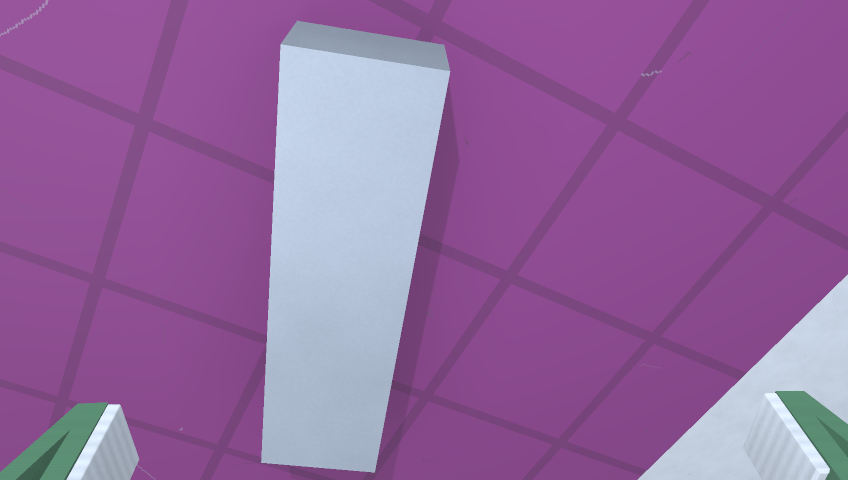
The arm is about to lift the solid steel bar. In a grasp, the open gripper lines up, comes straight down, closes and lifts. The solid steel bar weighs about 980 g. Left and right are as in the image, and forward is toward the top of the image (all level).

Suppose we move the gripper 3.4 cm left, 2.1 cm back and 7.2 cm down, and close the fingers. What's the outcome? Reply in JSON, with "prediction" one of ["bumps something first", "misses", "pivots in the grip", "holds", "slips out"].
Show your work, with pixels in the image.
Open fingertips: [124, 289] and [496, 284]
Their height above the table: 1.5 cm
Way in: clear.
The fingers overlap it by 0.9 cm from their tips.
Width at the pads: 3.9 cm
Once gripped, the pads press on it about 5° from head-on.
Weight: about 980 g
Center of mass: [341, 279], 0.1 cm horizontally from the middle of where it's gripped
The pads can hold that.
Answer: {"prediction": "holds"}
